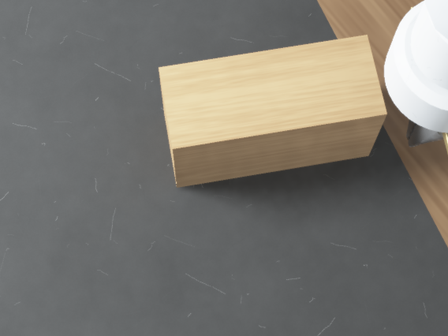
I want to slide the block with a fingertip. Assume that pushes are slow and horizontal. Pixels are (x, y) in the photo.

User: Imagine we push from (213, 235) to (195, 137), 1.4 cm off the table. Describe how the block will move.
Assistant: It slides, and turns clockwise by about 30° (seen from above).
